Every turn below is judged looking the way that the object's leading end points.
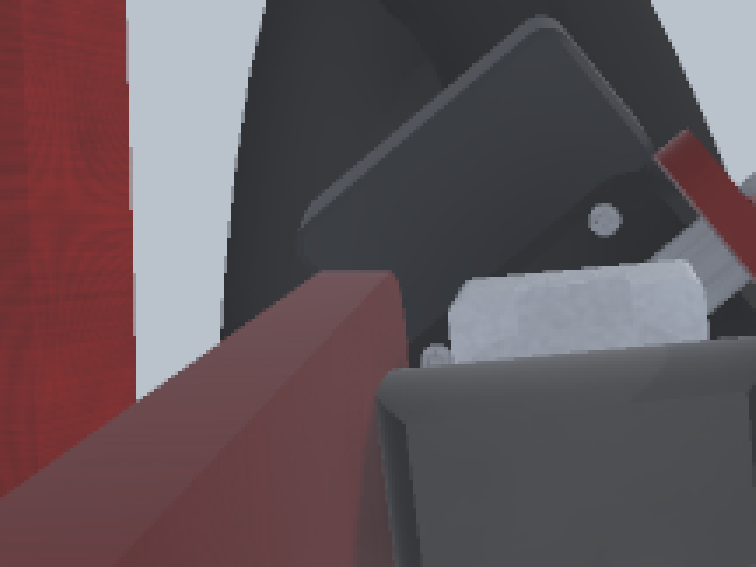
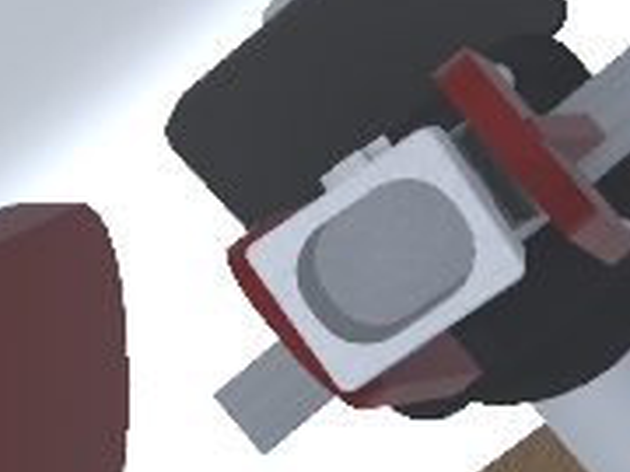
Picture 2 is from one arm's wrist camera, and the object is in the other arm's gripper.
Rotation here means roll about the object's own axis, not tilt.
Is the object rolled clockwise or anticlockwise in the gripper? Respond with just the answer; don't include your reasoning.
Anticlockwise
